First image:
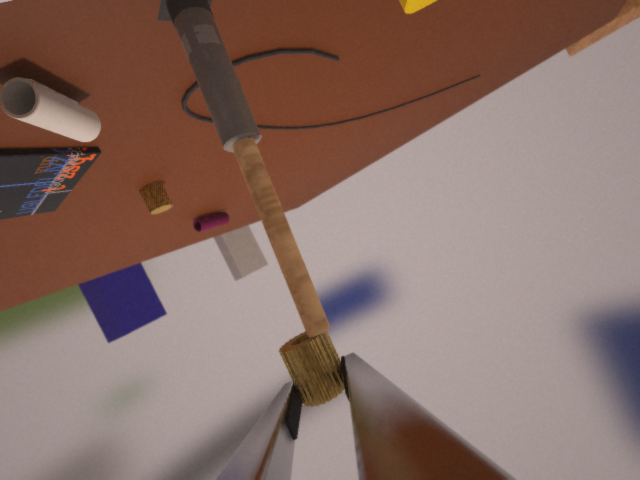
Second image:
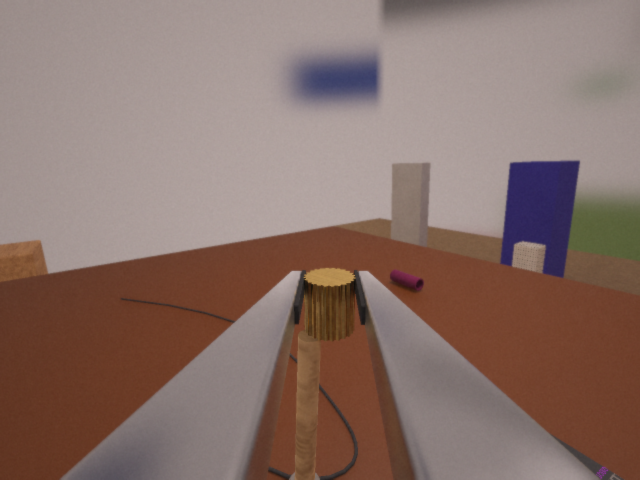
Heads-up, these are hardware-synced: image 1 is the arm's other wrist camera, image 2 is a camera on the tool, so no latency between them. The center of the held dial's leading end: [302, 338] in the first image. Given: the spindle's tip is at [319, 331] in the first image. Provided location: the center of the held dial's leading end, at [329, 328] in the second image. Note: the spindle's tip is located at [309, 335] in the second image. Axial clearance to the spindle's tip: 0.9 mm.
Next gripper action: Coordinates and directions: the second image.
Tilt the held dial's rear end 3 deg right, pivoting on its leading end. Move the held dial 7.0 mm left and 4.0 mm to the near side. Then slide it straight on.
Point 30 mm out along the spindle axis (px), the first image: [352, 415]
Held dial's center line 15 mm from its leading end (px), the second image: [329, 289]
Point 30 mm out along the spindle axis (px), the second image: [312, 255]
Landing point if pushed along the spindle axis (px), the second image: [329, 330]
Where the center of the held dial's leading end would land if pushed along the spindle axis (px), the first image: [301, 336]
